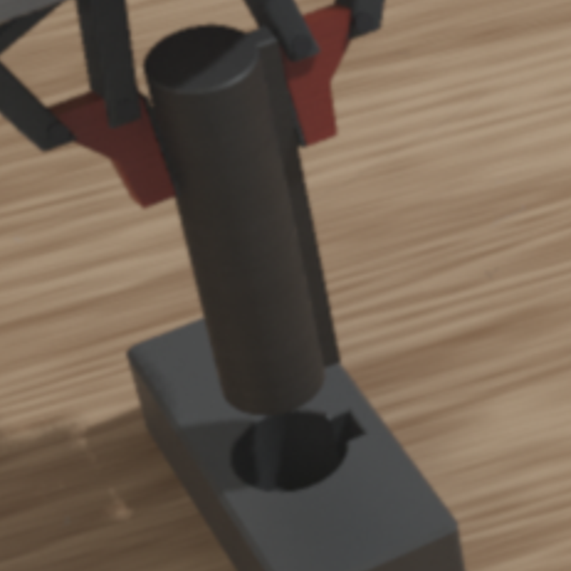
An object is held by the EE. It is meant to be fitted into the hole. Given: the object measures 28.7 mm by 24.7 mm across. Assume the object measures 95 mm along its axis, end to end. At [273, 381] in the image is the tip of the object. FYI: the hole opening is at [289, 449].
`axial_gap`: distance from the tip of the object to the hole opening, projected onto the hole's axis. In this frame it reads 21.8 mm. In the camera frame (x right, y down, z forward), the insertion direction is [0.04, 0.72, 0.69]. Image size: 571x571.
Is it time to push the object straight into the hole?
Yes. It's lined up and straight, so guide it straight in.
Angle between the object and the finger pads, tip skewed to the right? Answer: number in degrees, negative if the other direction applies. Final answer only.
0
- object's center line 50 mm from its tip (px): [237, 219]
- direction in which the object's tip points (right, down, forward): [0.04, 0.72, 0.69]
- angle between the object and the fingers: 21 degrees
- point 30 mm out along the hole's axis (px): [268, 359]
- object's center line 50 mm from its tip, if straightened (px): [237, 219]
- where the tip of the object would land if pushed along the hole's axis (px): [288, 446]
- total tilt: 0 degrees
